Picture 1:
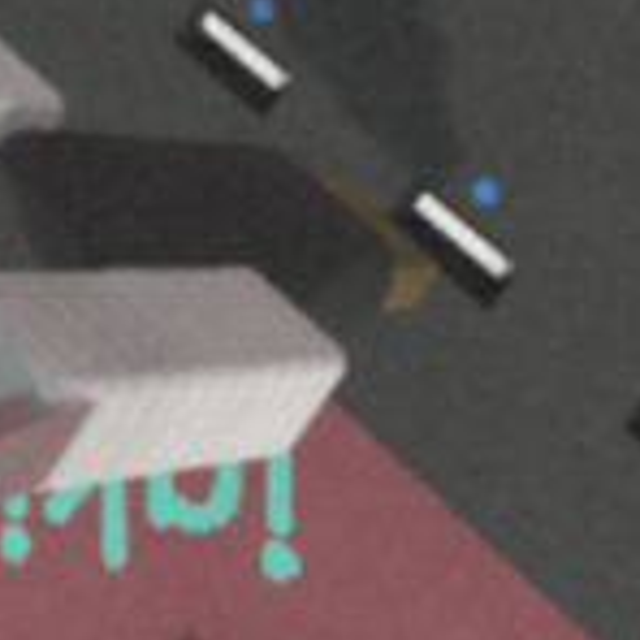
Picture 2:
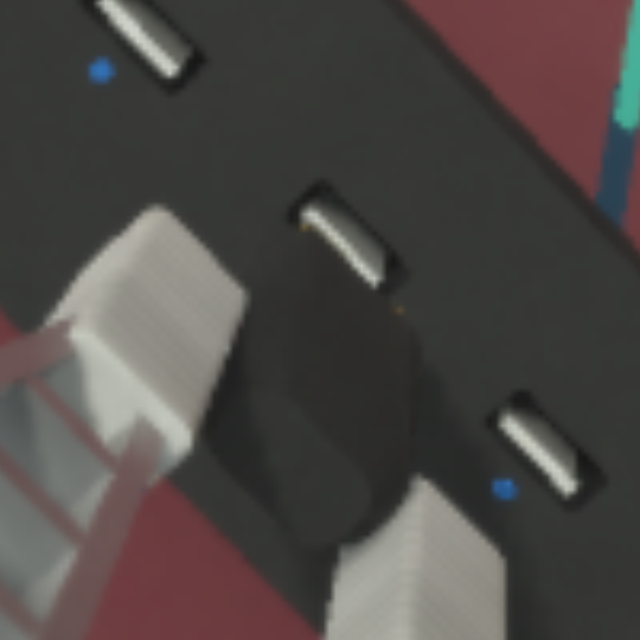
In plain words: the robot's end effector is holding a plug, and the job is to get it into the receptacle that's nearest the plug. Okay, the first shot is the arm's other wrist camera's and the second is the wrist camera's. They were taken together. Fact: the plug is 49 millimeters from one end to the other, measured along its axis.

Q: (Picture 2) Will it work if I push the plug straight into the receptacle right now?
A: Yes. It's lined up and straight, so push it straight in.
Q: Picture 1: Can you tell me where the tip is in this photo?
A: [374, 242]
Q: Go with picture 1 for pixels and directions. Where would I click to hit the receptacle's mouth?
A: [451, 242]
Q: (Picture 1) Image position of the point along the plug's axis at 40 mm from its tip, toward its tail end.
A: [93, 242]
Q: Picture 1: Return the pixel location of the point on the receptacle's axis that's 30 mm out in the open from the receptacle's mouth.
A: [276, 242]
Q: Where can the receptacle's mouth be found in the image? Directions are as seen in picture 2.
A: [348, 244]
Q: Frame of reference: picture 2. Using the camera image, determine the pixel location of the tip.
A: [338, 283]
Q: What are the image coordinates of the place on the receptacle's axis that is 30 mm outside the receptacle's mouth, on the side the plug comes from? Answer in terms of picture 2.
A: [325, 332]
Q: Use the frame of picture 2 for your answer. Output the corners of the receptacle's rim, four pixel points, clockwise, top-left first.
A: [281, 214], [322, 177], [414, 274], [374, 311]
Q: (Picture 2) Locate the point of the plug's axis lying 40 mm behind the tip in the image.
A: [301, 426]
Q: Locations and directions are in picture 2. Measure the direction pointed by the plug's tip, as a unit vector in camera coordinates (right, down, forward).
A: [0.00, -0.17, 0.99]
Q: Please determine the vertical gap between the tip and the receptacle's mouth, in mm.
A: 14.2 mm
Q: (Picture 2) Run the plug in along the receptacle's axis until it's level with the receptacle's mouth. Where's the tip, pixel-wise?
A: [348, 244]
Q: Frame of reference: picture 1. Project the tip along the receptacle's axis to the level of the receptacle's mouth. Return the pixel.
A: [451, 242]
